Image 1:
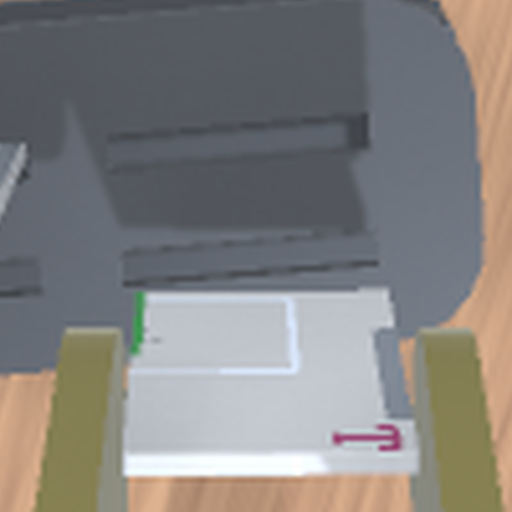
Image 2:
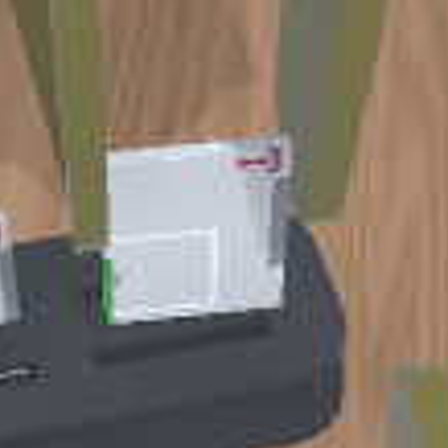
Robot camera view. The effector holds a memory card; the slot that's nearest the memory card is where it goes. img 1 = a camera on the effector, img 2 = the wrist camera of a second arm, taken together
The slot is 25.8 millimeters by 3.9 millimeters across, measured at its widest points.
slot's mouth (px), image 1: (249, 258)
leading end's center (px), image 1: (262, 300)
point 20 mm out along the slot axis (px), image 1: (247, 328)
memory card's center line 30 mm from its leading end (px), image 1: (270, 452)
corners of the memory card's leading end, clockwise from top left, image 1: (136, 291), (387, 289), (387, 309), (137, 311)
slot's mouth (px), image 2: (183, 341)
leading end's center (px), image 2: (193, 309)
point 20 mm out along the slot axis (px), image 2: (179, 239)
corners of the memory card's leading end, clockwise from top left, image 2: (105, 312), (278, 295), (280, 306), (107, 325)
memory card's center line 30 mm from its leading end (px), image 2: (196, 159)
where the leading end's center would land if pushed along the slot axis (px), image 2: (194, 348)
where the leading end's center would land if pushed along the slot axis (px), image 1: (262, 274)
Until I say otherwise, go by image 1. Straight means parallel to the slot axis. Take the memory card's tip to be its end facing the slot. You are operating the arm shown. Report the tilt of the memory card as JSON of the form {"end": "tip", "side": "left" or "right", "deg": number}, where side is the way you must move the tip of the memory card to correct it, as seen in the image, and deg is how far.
{"end": "tip", "side": "right", "deg": 2}
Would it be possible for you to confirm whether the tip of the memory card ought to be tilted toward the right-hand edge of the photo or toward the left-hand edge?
It ought to be tilted toward the right-hand edge.
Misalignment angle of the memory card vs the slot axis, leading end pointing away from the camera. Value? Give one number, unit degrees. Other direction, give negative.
-5
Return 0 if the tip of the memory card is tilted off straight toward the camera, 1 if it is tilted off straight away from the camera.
0
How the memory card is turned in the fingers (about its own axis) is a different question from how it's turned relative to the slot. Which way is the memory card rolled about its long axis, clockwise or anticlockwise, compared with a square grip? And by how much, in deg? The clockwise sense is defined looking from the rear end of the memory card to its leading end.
0 degrees
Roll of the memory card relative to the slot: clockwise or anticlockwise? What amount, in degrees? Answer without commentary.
clockwise, 5 degrees
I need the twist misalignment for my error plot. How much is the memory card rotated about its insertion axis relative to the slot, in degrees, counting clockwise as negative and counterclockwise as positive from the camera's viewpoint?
-5°
